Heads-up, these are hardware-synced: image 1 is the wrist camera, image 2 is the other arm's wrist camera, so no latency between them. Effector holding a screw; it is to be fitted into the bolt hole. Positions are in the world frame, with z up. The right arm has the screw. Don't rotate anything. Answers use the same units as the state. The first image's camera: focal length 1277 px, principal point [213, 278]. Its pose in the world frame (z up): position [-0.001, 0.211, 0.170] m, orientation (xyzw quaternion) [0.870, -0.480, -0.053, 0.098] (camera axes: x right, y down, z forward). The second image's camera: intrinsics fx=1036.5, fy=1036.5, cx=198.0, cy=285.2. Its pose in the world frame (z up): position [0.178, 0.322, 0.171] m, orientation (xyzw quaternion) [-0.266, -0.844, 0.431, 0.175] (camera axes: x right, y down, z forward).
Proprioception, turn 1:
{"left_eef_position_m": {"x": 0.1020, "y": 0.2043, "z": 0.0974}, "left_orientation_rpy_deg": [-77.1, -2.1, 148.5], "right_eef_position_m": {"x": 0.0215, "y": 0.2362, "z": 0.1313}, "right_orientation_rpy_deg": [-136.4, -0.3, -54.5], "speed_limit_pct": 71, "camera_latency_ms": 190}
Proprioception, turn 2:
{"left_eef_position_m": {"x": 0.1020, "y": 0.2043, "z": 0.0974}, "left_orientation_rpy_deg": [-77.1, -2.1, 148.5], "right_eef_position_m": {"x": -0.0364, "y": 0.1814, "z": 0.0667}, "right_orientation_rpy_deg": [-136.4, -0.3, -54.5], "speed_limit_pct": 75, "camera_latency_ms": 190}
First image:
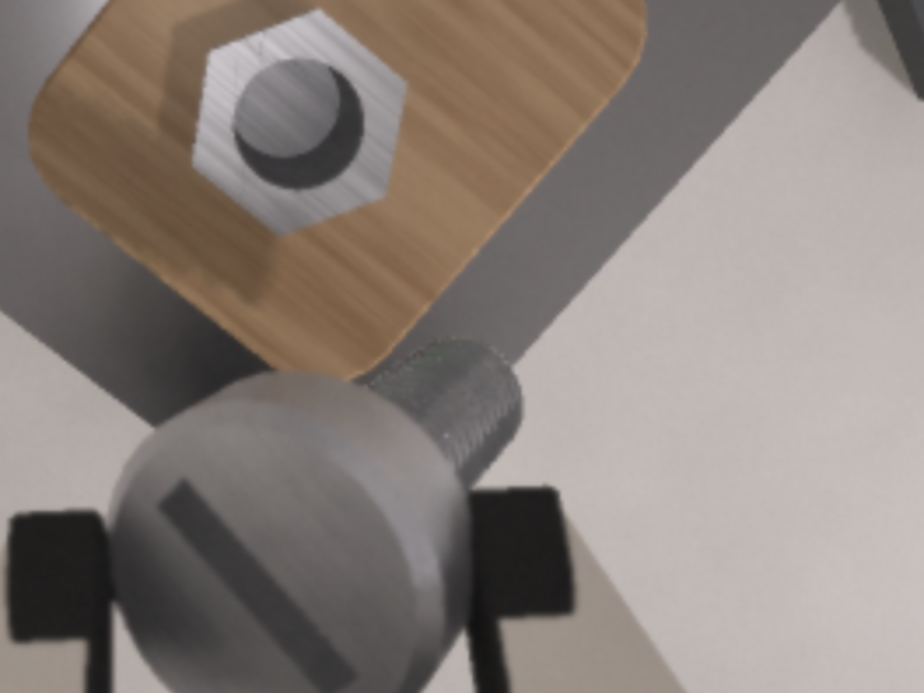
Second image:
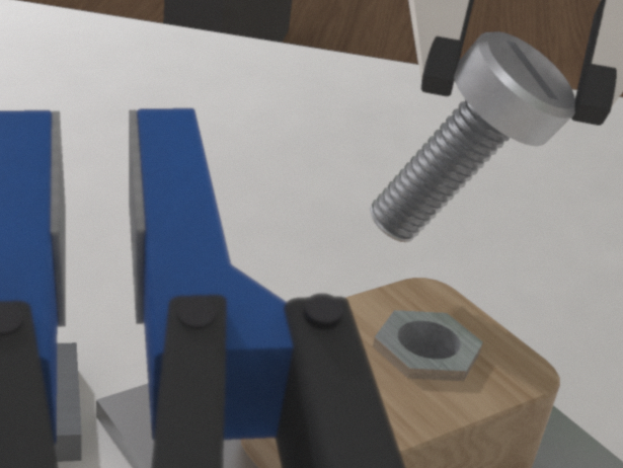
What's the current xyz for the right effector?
{"x": -0.0364, "y": 0.1814, "z": 0.0667}

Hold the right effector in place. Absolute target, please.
{"x": -0.0364, "y": 0.1814, "z": 0.0667}

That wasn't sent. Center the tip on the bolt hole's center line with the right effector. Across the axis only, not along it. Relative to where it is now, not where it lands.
{"x": 0.0164, "y": 0.0329, "z": 0.0000}
